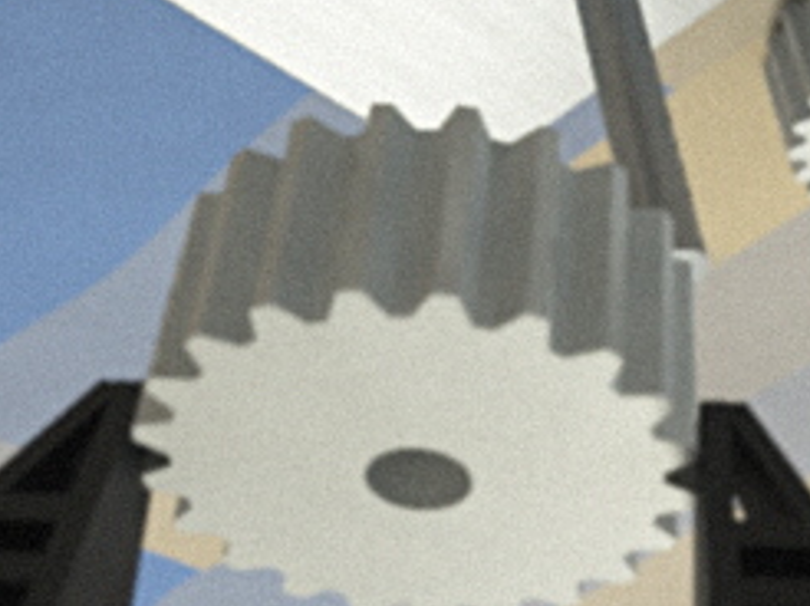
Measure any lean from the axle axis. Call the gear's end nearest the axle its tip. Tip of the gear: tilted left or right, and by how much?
Right by 11°
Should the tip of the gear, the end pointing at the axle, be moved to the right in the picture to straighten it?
No
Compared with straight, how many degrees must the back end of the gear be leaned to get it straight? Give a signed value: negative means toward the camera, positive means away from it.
+8°
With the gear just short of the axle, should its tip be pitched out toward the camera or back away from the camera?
Out toward the camera
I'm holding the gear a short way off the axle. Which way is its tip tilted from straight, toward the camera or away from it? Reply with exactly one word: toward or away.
away
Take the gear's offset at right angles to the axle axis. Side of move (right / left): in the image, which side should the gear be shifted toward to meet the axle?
Right
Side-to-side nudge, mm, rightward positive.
18 mm
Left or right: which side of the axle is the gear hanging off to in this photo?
left
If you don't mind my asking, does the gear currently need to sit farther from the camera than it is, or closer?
farther
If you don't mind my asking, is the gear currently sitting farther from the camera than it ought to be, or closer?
closer
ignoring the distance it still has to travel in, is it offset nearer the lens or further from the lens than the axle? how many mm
nearer the lens, 11 mm
